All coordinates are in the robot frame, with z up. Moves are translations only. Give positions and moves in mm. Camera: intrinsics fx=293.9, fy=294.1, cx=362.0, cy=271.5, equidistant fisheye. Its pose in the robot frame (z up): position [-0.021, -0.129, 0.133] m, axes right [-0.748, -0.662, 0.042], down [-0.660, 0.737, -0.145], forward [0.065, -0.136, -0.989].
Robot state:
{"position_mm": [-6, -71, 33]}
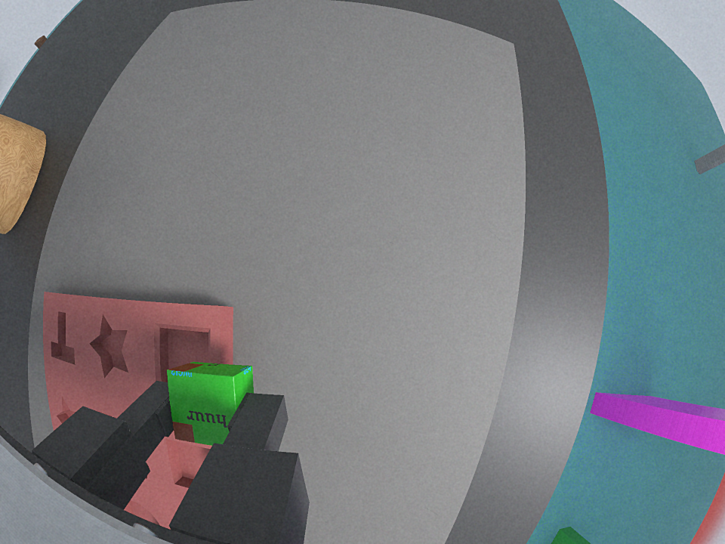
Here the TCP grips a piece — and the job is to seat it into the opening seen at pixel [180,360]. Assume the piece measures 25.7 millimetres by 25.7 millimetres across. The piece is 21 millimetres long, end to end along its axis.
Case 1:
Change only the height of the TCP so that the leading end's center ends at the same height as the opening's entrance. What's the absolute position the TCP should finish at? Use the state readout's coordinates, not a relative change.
[-6, -71, 23]
